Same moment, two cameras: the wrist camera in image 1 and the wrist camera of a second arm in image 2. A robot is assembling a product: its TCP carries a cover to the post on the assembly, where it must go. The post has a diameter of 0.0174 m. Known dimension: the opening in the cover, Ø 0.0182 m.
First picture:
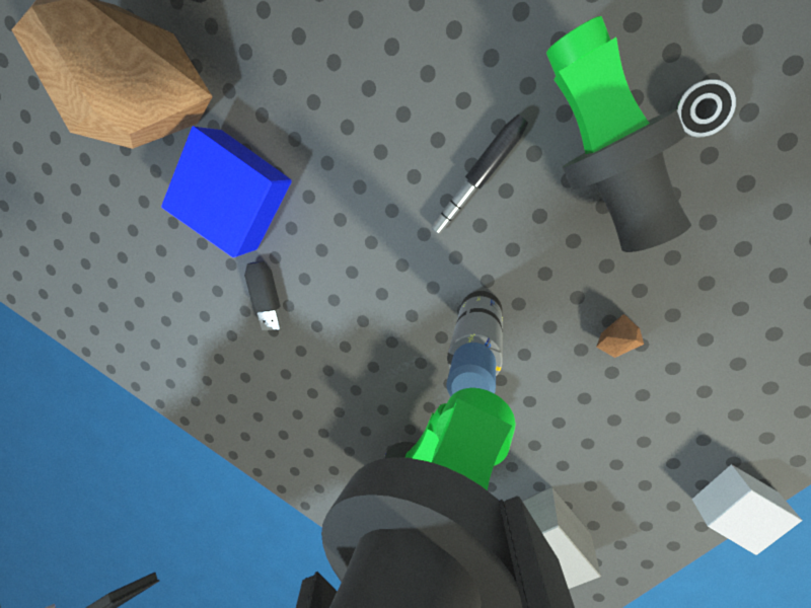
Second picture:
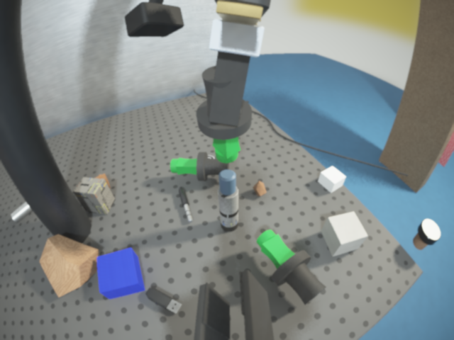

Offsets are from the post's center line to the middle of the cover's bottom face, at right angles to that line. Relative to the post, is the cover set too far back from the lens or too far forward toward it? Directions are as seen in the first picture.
Too far forward toward the lens, 2 mm.
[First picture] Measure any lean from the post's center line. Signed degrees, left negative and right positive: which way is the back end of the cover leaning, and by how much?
-11°
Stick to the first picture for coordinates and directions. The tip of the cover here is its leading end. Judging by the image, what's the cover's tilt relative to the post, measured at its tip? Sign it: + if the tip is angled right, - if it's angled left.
11°
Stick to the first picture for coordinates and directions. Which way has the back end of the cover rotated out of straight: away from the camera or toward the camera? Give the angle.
Away from the camera, 7°
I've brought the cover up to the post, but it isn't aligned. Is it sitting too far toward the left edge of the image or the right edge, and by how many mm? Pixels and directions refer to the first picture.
The right edge, 4 mm
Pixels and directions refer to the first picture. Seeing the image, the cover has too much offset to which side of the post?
The right
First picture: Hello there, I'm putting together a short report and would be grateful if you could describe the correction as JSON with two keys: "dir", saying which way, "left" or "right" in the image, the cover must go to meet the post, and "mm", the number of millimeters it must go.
{"dir": "left", "mm": 4}
